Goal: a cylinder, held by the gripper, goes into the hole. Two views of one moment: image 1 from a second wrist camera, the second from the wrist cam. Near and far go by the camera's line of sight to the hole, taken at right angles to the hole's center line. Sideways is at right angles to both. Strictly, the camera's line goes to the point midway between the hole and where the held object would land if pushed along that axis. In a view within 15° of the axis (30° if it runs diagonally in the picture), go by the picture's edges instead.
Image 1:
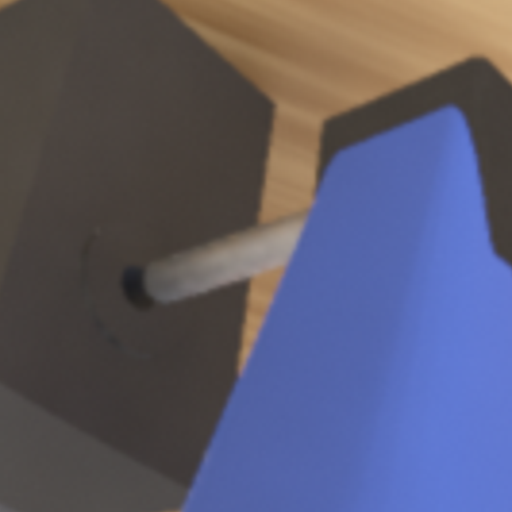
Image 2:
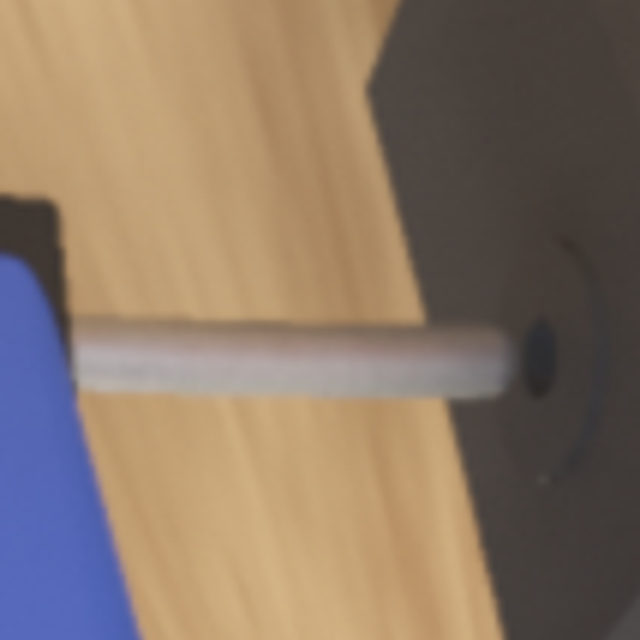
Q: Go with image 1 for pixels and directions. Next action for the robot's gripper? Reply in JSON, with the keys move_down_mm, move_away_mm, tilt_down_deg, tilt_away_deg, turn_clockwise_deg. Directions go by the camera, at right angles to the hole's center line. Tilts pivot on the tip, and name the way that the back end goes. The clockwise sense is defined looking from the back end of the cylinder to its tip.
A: {"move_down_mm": -0.1, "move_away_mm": 0.1, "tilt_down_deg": 0, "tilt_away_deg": 0, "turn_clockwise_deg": 0}
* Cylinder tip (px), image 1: (150, 285)
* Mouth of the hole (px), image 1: (138, 287)
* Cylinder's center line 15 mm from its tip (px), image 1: (254, 250)
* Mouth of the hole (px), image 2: (539, 358)
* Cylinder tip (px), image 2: (515, 360)
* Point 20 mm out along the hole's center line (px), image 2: (242, 356)
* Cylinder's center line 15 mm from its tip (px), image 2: (293, 359)
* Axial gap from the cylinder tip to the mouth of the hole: 2 mm
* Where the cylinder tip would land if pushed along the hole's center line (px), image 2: (540, 359)
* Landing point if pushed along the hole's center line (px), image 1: (138, 288)
